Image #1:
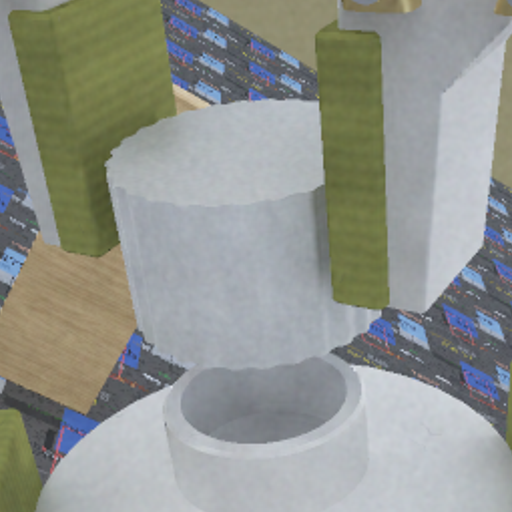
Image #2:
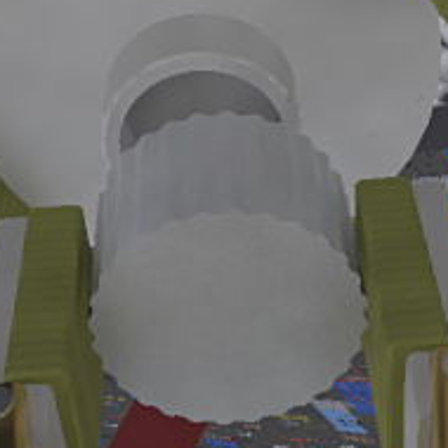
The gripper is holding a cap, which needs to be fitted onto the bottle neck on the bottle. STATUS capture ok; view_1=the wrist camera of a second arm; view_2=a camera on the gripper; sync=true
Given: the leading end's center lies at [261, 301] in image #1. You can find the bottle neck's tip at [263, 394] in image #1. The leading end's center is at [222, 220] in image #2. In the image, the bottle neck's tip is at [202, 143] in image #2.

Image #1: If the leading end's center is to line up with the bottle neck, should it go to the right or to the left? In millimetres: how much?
Left, 1.1 mm
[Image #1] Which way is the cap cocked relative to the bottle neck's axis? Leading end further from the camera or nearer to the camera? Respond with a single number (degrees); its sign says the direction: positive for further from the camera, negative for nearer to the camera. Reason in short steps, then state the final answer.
Leading end at [261, 301]
20 mm back along its center line: [242, 152]
If it were straight, that would be at [244, 152]
The difference has a component of 0.6 px nearer to the camera
At about 3.08 px/mm, that's 0.6 / 3.08 = 0.2 mm
Its tail end leans asin(0.2 / 20) = 1° that way, so its leading end points further from the camera
Final answer: +1
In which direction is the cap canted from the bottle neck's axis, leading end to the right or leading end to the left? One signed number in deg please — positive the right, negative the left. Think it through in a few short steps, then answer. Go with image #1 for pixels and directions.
Leading end at [261, 301]
20 mm back along its center line: [242, 152]
If it were straight, that would be at [244, 152]
The difference has a component of 1.2 px to the left
At about 8.44 px/mm, that's 1.2 / 8.44 = 0.1 mm
Its tail end leans asin(0.1 / 20) = 0° that way
Final answer: 0
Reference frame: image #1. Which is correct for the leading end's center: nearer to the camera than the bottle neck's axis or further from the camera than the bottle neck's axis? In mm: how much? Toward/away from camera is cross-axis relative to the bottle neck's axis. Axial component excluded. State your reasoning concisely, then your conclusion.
Image #1: leading end at [261, 301], bottle neck at [263, 394]
Image #2: leading end at [222, 220], bottle neck at [202, 143]
Let g be the gap along the axis, d the offset away from image #1's camera, and s the offset to the right in image #1
s ≈ 1.1 mm
In image #1 it looks 12.0 mm out along the axis: 0.84 g + 0.55 d = 12.0
In image #2 it looks 2.3 mm across the axis (right is positive): 0.61 d - 0.8 s = 2.3
Solving: g = 10.9 mm, d = 5.2 mm
Final answer: Further, 5.2 mm
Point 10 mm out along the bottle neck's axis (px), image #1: [255, 328]
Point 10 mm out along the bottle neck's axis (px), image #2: [203, 186]
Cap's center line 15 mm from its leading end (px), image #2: [226, 293]
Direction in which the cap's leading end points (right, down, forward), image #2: [-0.03, -0.62, 0.78]
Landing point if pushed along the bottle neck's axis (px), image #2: [220, 172]
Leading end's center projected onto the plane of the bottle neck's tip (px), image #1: [269, 372]
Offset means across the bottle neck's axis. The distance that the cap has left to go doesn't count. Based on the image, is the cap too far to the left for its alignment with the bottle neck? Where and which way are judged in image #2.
No
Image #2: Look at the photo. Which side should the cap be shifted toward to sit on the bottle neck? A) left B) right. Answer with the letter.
A
